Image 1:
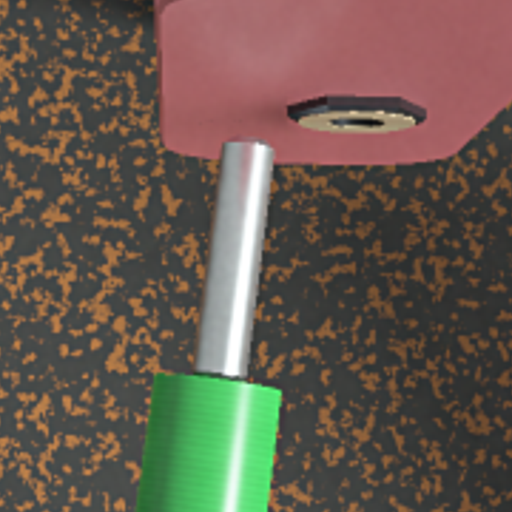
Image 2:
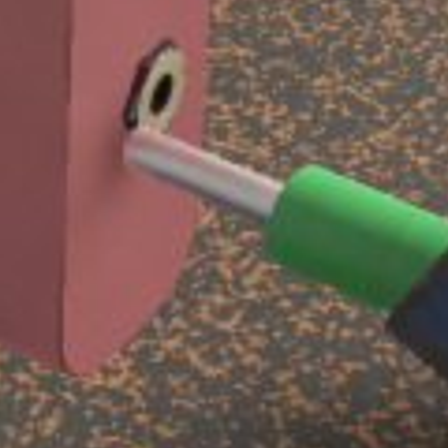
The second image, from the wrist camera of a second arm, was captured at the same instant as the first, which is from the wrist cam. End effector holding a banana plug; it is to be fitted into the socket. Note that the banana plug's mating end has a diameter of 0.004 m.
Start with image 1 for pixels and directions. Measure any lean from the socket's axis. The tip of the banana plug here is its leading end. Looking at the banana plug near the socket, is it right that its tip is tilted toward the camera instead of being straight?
No
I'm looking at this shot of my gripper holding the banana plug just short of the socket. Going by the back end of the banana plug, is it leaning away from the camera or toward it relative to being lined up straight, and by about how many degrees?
Toward the camera, 3°
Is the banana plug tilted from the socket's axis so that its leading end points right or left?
right
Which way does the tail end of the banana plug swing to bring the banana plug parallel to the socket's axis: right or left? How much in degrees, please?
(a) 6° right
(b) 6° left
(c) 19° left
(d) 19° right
a
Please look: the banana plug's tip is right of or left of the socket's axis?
left
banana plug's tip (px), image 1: (249, 140)
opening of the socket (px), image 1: (356, 122)
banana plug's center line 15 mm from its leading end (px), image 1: (223, 341)
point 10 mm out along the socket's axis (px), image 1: (356, 256)
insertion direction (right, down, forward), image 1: [0.03, -0.98, 0.22]
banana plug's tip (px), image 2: (130, 145)
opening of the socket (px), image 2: (161, 94)
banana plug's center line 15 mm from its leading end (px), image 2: (267, 203)
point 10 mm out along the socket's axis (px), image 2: (256, 128)
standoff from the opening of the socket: 1.5 mm
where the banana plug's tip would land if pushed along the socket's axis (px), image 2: (116, 139)
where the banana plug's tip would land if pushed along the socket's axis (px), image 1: (249, 120)
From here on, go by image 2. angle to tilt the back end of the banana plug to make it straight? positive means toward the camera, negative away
-6°
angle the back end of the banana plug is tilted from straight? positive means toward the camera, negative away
+6°
